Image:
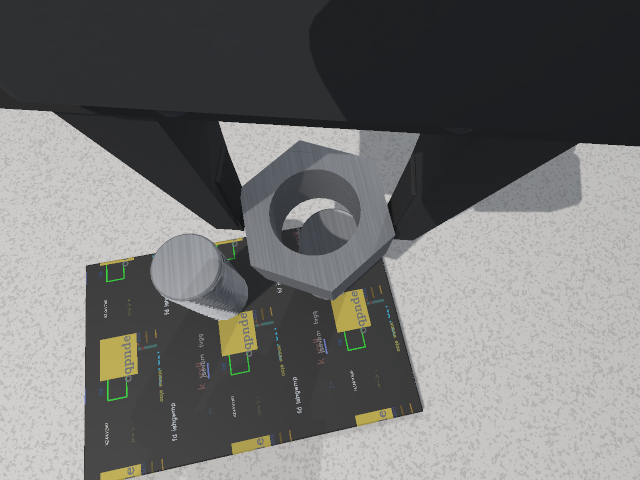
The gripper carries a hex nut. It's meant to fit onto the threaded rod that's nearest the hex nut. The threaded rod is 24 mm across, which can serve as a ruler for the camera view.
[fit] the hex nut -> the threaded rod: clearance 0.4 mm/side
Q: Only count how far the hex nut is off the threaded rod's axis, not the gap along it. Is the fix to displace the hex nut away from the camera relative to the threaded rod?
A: Yes
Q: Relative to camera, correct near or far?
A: Far
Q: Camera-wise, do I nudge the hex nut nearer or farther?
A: farther
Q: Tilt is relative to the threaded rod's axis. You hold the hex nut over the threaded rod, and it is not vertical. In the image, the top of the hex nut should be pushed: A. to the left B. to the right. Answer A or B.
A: B
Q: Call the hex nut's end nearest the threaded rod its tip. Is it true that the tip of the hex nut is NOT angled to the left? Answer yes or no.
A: yes
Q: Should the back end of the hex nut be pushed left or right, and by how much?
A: Right, 4.3°
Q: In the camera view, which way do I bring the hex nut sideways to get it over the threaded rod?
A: To the right
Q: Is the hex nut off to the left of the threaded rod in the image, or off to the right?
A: It's off to the left.
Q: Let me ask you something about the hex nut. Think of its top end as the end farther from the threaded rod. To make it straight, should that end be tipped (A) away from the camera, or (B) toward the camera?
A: A
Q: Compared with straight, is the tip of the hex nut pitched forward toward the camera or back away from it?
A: The tip is pitched back away from the camera.
